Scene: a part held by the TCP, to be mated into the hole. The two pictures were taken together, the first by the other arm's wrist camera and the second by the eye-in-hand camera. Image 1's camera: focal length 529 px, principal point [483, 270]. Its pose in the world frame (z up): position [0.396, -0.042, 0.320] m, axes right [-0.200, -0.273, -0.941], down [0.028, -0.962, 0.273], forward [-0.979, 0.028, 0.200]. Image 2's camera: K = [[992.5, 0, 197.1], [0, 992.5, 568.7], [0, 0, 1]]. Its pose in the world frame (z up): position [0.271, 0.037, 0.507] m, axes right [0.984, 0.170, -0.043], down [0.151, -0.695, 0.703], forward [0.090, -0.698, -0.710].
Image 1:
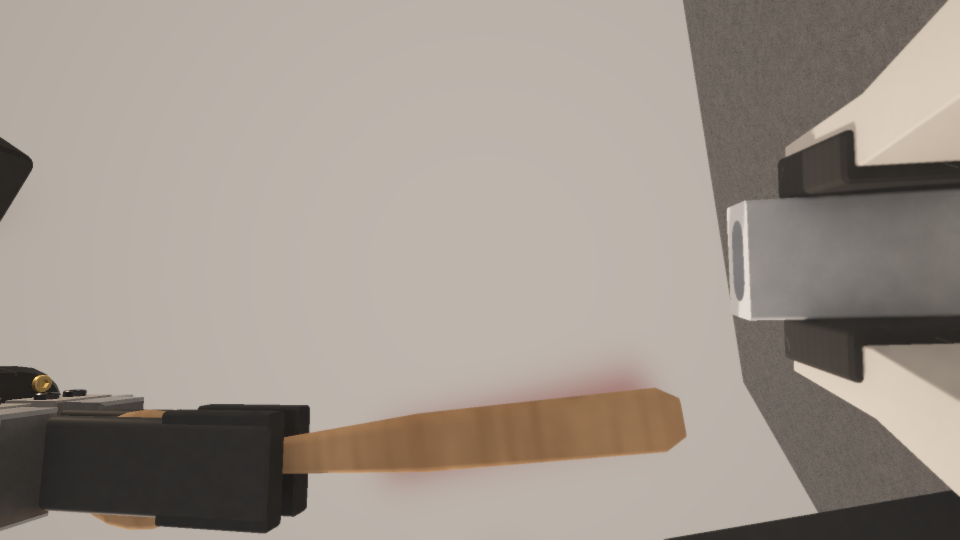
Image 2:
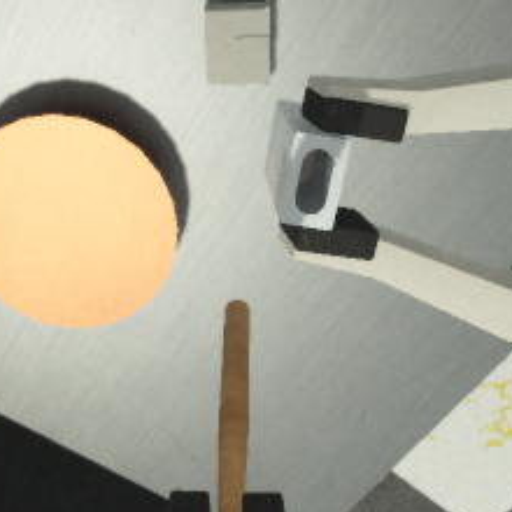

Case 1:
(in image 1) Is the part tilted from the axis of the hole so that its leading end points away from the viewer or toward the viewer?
toward

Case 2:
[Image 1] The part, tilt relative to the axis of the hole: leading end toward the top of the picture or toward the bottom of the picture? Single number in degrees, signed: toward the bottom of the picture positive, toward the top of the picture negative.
-7

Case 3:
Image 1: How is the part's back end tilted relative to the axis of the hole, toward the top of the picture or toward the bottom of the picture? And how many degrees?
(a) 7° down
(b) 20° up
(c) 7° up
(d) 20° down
a

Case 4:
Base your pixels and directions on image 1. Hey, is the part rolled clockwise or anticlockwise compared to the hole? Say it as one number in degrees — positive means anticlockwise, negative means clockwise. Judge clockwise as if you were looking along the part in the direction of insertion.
8

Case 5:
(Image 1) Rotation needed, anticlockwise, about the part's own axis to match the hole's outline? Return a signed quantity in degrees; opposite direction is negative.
-8

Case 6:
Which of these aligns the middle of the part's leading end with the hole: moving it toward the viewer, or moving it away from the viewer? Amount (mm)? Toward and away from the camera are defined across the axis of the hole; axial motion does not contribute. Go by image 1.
16 mm toward

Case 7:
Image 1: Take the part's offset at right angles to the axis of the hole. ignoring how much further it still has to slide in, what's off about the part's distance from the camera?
it's too far
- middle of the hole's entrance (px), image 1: [738, 260]
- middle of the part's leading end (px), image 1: [682, 417]
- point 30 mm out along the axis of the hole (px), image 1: [554, 268]
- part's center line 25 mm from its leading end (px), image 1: [551, 429]
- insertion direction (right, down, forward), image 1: [0.98, -0.04, -0.20]
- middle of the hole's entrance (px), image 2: [314, 182]
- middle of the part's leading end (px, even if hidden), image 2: [236, 318]
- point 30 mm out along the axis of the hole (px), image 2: [329, 212]
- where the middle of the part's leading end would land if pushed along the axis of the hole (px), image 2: [235, 307]
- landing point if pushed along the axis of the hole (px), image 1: [727, 418]
